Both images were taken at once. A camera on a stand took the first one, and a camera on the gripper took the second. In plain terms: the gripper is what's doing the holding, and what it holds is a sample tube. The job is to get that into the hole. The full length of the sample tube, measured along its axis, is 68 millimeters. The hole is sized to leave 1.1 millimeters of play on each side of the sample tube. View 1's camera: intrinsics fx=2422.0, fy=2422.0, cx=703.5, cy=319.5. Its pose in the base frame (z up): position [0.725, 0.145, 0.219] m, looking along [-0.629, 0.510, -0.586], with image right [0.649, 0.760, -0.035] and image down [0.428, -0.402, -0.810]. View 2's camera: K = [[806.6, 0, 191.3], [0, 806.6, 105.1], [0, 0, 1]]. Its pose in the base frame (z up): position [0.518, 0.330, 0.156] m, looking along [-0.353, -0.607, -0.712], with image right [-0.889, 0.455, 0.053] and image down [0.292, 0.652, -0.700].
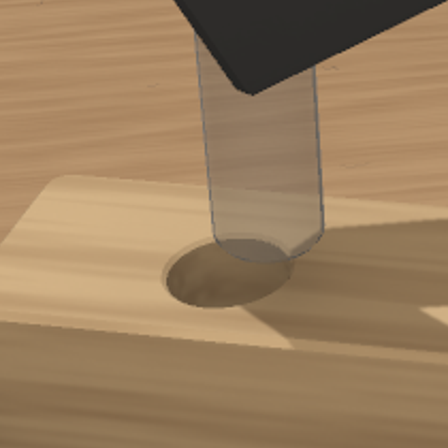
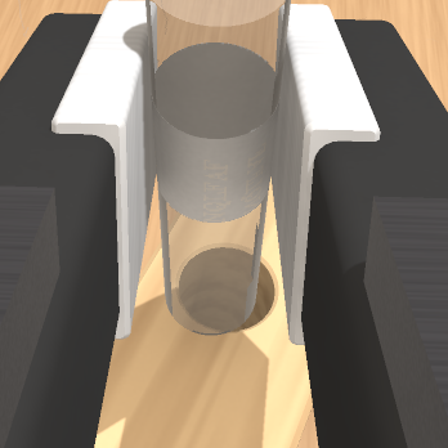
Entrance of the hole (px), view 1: (228, 269)
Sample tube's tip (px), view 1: (269, 233)
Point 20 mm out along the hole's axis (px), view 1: (205, 144)
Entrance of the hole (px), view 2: (227, 285)
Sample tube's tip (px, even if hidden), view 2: (210, 295)
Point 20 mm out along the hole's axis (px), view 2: (237, 217)
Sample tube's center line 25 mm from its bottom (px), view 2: (212, 211)
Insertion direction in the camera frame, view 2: [-0.05, 0.70, 0.71]
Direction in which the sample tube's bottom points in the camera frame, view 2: [0.01, 0.65, 0.76]
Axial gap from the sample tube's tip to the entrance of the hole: 7 mm
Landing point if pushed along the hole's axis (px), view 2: (207, 317)
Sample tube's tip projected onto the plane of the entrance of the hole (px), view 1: (276, 276)
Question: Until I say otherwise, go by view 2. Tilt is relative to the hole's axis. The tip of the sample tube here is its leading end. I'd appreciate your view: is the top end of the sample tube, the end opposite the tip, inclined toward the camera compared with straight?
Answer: Yes
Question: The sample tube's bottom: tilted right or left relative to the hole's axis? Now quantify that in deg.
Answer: Right, 2.7°
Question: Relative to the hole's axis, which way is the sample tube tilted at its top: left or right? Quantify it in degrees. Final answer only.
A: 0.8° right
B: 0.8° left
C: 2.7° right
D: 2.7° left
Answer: D
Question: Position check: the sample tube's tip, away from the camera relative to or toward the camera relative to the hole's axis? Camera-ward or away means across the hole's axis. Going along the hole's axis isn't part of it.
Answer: Toward
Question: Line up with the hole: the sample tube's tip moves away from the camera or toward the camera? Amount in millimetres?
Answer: Away, 7 mm
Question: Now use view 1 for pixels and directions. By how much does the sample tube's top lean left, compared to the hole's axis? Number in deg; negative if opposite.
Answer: -4.1
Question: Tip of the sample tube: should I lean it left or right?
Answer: Right.
